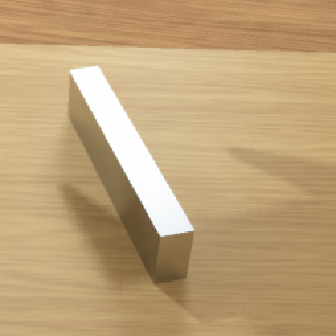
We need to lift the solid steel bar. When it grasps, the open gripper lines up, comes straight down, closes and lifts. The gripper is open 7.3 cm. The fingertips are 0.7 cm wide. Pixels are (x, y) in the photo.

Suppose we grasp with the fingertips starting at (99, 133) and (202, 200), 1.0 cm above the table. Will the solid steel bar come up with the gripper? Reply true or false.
false
